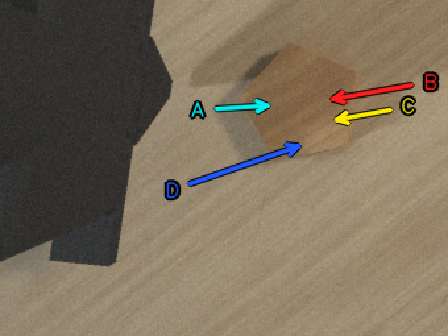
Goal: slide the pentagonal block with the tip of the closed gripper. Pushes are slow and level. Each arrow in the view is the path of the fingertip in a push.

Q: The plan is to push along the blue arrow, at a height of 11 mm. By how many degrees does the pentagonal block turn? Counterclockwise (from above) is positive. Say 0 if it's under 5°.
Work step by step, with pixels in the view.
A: The push goes from [189, 183] to [298, 146].
In the view, it goes mostly right.
The center of mass is at [304, 102].
The push's line passes below the center of mass.
Pushing right, below the center of mass, turns it counterclockwise.
Answer: 22
